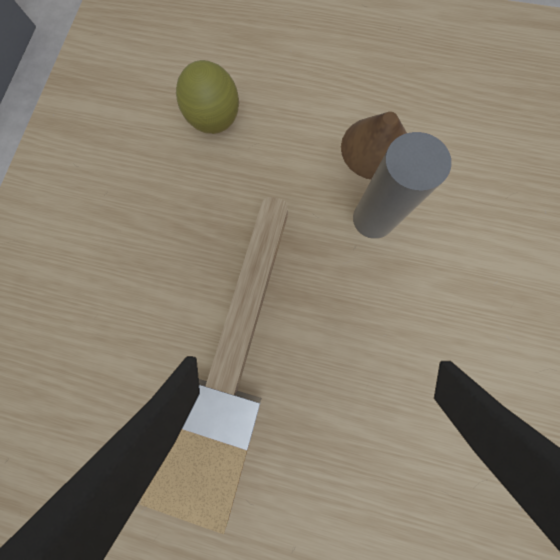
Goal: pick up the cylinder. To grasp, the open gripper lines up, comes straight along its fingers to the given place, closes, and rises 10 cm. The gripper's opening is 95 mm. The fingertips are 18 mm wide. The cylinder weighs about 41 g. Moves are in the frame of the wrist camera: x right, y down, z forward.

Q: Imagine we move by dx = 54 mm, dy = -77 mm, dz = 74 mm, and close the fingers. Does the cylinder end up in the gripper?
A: Yes.

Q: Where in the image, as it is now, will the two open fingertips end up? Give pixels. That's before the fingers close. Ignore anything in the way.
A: (310, 224) and (453, 224)

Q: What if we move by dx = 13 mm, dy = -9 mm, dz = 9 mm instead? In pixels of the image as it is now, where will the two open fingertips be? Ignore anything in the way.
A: (234, 347) and (455, 350)

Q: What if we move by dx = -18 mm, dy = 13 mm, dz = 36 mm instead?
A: (186, 377) and (363, 380)

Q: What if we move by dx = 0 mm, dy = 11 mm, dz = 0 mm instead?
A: (198, 403) and (436, 409)

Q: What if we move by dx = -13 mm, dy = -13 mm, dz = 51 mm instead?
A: (202, 323) and (364, 325)

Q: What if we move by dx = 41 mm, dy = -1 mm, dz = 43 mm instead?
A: (293, 347) and (465, 349)

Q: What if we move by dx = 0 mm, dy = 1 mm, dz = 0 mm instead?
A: (198, 377) and (436, 382)
